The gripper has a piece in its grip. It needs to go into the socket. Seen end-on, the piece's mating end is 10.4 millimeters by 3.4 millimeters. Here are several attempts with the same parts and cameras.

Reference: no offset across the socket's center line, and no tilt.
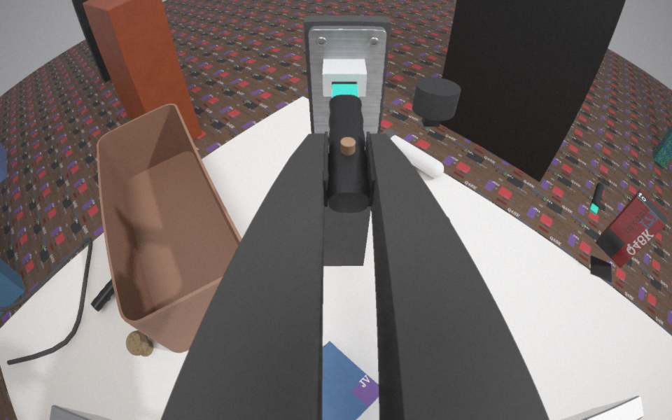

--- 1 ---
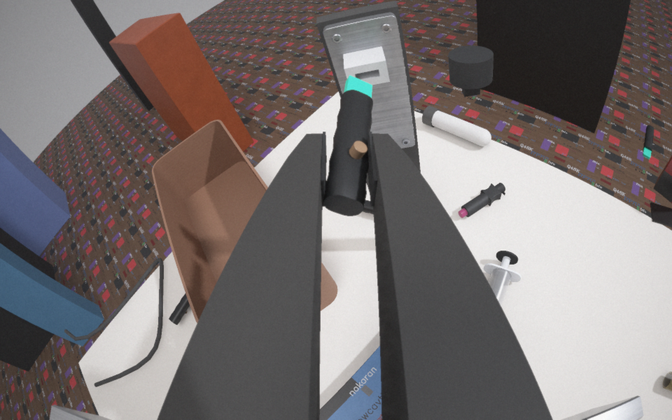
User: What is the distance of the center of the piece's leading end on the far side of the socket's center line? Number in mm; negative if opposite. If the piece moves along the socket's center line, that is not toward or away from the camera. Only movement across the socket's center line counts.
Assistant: -2.7
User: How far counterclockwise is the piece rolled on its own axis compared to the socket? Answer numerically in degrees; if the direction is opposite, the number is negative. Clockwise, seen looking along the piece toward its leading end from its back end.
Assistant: -38
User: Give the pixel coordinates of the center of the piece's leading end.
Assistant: (359, 82)
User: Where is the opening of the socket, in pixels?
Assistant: (367, 75)
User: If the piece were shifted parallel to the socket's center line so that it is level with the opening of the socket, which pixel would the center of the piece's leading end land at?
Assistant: (357, 71)
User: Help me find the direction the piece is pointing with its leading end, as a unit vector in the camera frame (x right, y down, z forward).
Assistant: [0.12, -0.83, 0.55]

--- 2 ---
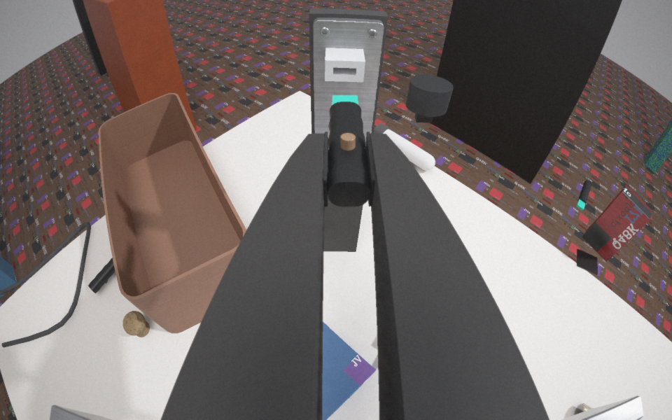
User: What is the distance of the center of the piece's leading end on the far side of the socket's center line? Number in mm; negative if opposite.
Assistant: 3.3
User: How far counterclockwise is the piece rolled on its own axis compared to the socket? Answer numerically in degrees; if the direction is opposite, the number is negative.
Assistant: 2
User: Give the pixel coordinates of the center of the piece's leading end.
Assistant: (344, 98)
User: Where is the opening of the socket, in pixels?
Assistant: (344, 71)
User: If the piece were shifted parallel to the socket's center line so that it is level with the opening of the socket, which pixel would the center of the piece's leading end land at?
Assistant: (343, 77)
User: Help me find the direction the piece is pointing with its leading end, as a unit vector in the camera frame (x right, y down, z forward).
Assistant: [0.00, -0.70, 0.72]

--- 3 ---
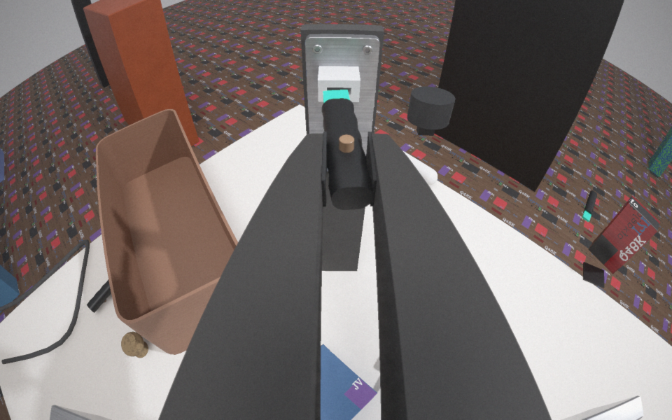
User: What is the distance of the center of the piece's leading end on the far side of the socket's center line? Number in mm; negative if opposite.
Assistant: -2.2
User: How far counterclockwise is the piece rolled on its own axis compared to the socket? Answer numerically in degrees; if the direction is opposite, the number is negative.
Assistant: 1
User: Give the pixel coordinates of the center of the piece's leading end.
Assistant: (335, 93)
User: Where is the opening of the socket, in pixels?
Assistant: (338, 91)
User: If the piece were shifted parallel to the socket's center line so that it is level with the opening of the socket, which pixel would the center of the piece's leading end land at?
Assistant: (335, 86)
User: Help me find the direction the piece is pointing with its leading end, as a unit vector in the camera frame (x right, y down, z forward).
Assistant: [-0.08, -0.74, 0.67]

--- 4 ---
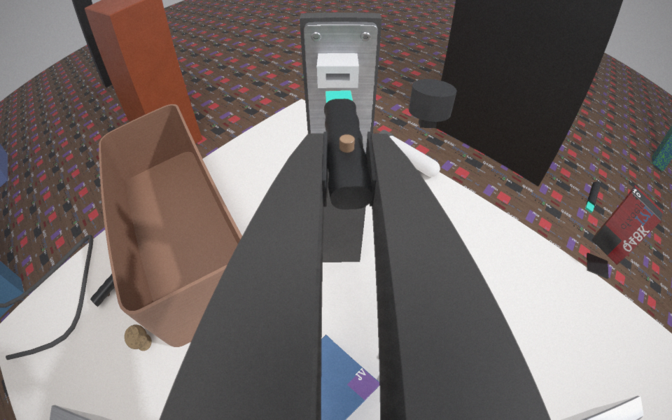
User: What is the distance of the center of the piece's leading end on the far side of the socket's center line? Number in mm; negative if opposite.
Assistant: 2.3
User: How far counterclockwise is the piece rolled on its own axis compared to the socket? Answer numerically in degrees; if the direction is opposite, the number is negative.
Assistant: 0
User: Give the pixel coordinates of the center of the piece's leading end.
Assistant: (338, 94)
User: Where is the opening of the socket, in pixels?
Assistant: (337, 77)
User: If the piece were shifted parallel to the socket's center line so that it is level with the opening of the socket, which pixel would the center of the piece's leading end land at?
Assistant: (338, 81)
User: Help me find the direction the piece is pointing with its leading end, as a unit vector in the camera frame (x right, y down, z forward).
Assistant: [-0.05, -0.74, 0.67]

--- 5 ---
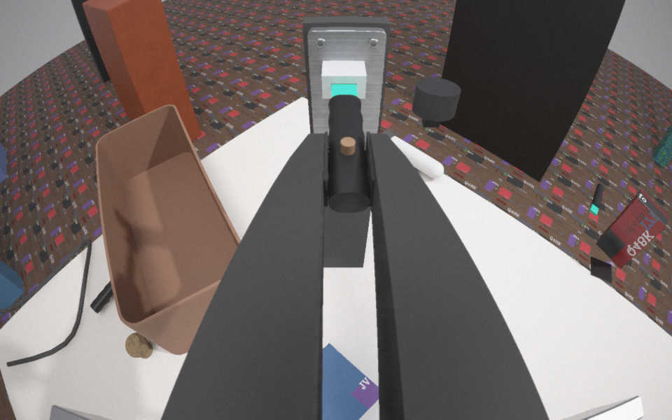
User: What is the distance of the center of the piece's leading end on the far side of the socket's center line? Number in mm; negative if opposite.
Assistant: 0.0
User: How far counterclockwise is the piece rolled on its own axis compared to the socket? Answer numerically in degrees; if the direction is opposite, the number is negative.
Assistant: 0
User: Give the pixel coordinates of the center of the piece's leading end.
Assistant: (344, 87)
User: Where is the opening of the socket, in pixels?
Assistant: (344, 87)
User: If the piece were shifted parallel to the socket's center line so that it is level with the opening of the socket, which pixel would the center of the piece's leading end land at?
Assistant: (344, 87)
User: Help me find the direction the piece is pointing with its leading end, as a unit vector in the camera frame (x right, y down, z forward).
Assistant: [-0.01, -0.79, 0.61]

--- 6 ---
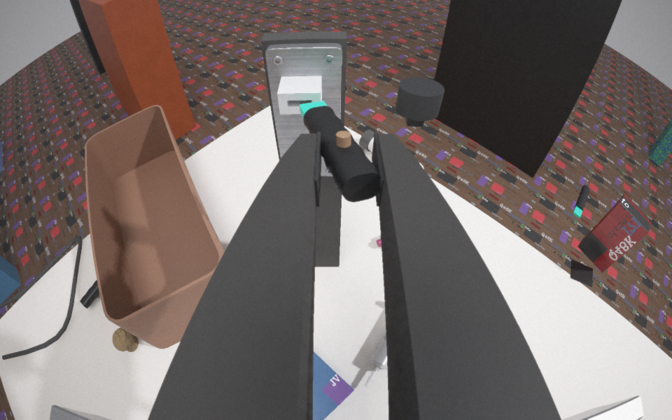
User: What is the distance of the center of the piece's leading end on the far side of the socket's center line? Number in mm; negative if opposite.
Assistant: -0.9
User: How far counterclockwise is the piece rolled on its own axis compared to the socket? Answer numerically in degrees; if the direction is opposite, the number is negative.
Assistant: 1
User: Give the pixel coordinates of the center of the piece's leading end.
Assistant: (311, 106)
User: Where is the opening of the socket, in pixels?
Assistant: (299, 103)
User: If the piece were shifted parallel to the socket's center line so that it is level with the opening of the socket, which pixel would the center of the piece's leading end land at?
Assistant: (311, 103)
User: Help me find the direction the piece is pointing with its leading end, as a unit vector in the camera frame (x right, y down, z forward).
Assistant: [-0.29, -0.62, 0.73]

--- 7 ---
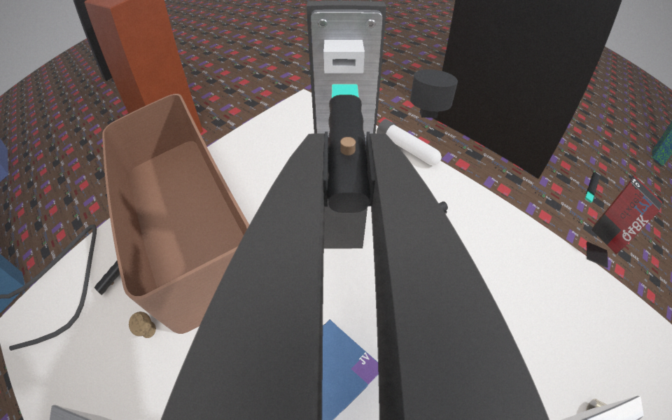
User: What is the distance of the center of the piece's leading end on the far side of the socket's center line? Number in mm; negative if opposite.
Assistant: 2.4
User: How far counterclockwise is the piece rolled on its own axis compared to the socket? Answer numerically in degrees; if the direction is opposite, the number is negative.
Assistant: 0
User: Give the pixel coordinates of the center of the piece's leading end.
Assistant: (344, 87)
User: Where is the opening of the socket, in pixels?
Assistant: (344, 62)
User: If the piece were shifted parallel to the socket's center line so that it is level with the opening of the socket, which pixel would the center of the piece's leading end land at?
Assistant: (343, 67)
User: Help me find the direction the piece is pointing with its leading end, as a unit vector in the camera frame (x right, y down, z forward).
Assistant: [0.00, -0.79, 0.61]
